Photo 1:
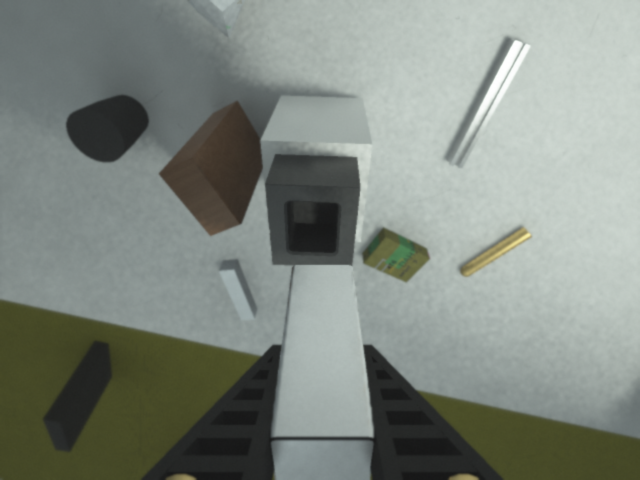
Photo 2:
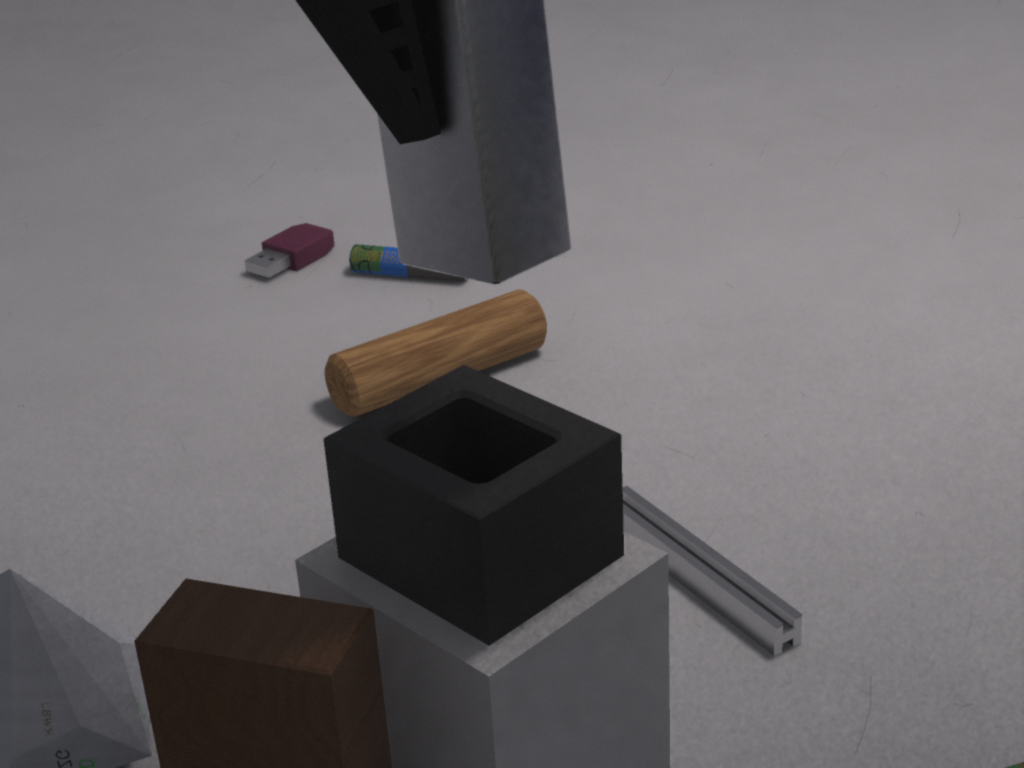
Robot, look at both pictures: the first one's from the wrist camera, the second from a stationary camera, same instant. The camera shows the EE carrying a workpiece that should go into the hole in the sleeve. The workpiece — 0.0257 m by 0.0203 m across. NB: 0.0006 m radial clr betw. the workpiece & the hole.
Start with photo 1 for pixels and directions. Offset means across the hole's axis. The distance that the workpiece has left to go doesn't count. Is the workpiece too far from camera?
Yes

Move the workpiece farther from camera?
No

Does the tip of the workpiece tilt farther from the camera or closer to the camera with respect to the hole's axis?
farther

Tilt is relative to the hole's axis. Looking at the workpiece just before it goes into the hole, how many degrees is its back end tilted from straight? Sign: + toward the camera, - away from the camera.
+7°
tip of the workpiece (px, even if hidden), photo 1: (322, 294)
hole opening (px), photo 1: (312, 230)
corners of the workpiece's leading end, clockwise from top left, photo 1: (293, 265), (351, 265), (348, 320), (296, 320)
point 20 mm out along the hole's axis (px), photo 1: (309, 260)
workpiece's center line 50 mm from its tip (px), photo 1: (322, 440)
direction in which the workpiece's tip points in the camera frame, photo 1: [0.00, -0.52, 0.85]
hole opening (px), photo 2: (471, 434)
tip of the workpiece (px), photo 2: (485, 257)
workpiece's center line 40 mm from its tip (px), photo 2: (456, 38)
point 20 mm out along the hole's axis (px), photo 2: (464, 342)
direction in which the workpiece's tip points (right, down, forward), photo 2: [0.12, 0.91, 0.39]
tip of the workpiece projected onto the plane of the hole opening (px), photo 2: (496, 425)
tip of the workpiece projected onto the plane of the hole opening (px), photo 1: (325, 233)

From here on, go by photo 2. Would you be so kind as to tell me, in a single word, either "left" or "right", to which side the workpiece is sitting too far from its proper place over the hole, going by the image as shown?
right

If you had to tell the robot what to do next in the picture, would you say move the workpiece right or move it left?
I'd say move it left.
